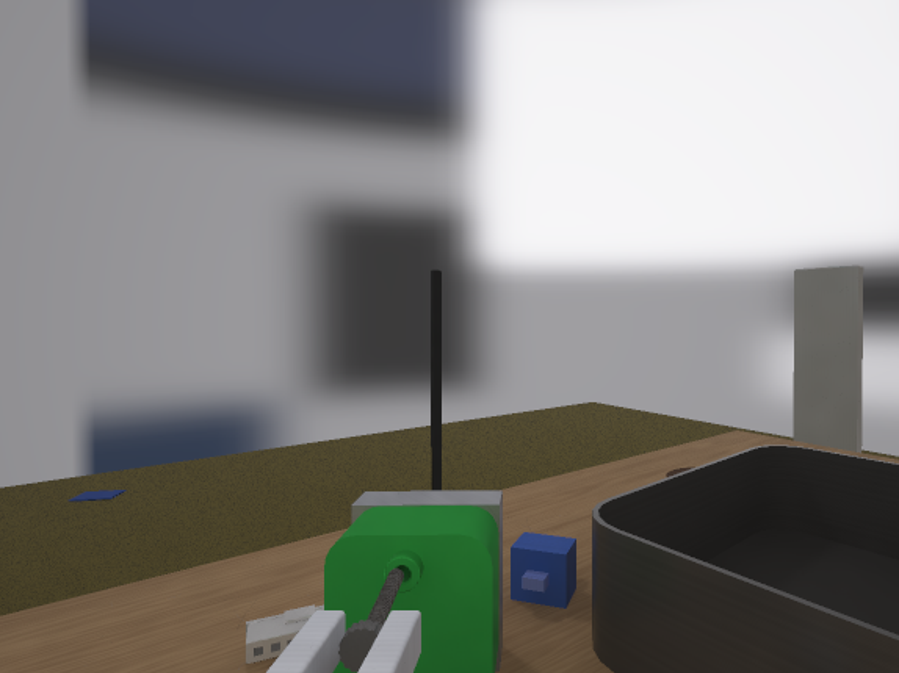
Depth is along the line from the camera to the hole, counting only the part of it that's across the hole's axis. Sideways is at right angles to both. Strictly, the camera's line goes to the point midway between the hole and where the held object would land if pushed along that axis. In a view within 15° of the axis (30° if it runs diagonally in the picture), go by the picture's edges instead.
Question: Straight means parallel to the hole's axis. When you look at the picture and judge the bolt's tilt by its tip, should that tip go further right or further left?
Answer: The tip should go further right.
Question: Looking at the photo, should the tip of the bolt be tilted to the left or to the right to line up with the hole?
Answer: To the right.
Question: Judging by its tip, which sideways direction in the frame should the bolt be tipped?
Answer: Right
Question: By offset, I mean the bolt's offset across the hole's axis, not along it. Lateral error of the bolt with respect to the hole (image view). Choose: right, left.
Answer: Left
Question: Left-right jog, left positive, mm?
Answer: -1.4 mm
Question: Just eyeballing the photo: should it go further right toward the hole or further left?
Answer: It should go further right.
